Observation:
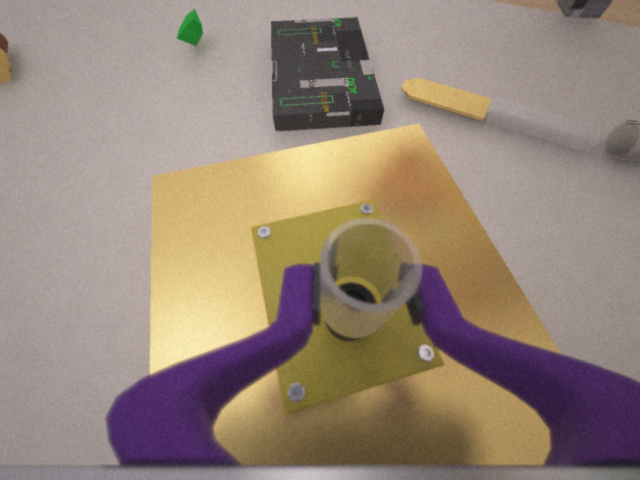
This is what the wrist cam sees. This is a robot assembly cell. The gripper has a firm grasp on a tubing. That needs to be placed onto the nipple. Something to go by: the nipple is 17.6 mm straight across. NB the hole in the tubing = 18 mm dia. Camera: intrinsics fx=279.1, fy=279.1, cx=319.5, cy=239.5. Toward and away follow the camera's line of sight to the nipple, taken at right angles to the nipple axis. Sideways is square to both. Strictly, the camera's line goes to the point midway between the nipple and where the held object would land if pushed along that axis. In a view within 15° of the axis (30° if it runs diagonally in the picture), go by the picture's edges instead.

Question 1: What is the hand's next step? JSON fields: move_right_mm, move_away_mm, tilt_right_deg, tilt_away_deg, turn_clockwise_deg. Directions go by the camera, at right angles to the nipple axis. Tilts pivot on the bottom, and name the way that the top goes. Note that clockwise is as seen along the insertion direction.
{"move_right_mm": 0.0, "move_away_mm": -0.1, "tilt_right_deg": 0, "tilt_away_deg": 0, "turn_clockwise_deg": 0}
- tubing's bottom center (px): [353, 303]
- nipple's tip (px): [353, 303]
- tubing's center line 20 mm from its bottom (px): [361, 283]
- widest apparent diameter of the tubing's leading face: 68 px
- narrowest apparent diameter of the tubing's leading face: 64 px
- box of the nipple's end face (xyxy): [331, 283, 374, 325]
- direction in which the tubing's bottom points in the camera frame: [0.00, 0.46, 0.89]
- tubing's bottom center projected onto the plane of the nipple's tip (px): [353, 303]
